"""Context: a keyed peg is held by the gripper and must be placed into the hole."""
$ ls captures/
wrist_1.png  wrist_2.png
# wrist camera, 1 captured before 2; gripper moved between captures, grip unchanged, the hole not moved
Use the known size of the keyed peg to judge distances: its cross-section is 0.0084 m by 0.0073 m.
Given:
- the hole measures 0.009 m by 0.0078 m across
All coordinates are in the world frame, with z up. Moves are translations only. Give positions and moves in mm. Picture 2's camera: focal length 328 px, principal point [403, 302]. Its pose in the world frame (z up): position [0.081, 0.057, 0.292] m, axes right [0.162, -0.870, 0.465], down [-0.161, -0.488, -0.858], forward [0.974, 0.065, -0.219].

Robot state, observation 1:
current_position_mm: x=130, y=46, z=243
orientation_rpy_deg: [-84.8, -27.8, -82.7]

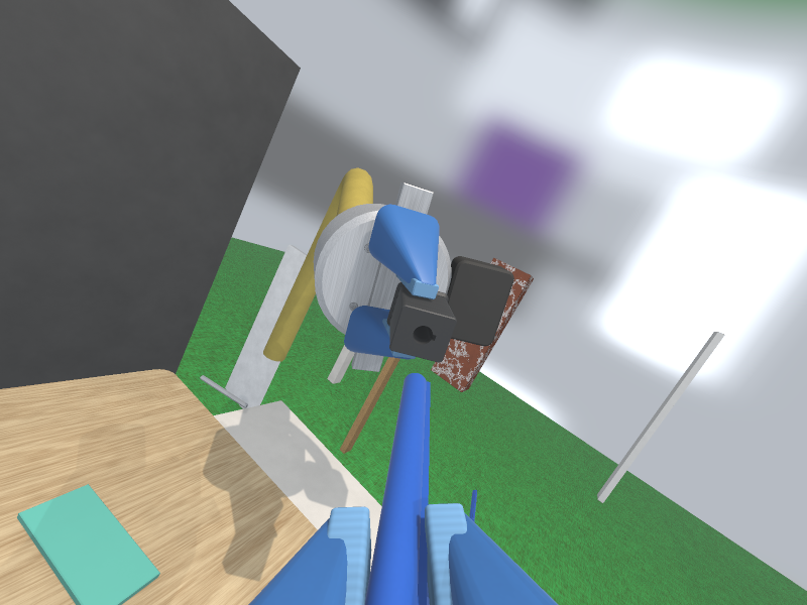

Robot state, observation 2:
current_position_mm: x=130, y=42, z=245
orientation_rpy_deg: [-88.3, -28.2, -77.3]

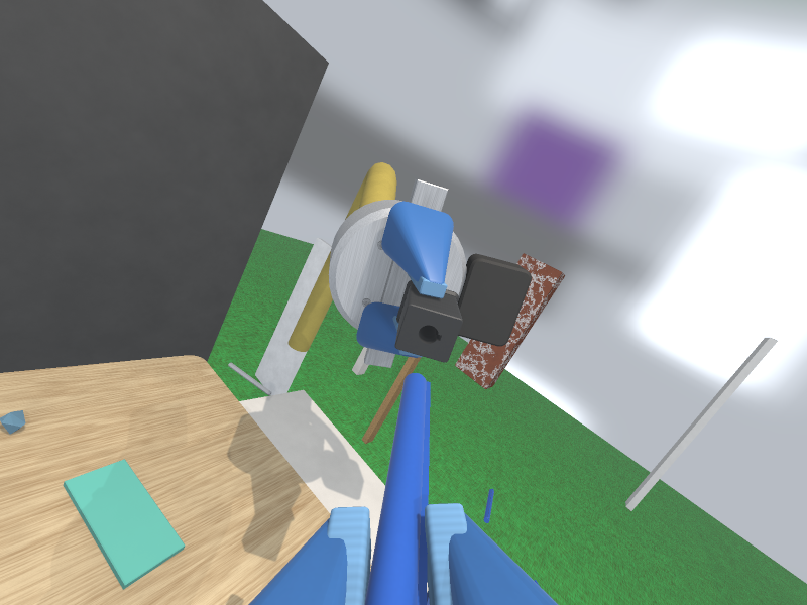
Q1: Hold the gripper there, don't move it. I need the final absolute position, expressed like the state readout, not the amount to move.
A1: x=130, y=42, z=245
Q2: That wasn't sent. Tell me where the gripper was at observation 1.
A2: x=130, y=46, z=243
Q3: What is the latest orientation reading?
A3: [-88.3, -28.2, -77.3]
